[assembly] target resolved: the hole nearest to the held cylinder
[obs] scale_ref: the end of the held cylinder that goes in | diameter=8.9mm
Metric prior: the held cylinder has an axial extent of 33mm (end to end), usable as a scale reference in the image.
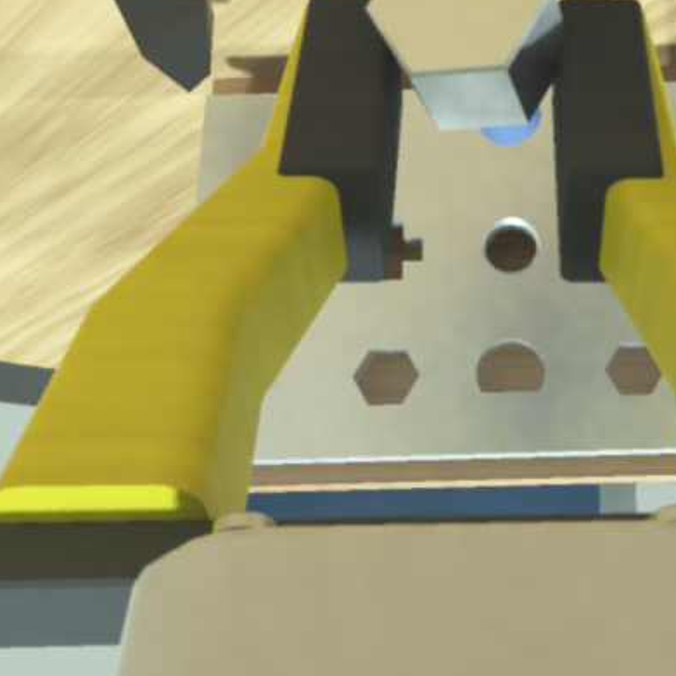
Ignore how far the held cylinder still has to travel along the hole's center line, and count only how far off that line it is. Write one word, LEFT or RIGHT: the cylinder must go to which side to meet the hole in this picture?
LEFT

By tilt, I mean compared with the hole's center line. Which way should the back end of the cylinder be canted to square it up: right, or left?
It should be canted right.

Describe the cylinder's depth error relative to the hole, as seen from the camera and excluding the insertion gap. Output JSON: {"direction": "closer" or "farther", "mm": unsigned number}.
{"direction": "farther", "mm": 2}

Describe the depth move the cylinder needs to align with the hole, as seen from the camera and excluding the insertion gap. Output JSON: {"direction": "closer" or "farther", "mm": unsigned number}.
{"direction": "closer", "mm": 2}

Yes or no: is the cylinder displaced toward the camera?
No
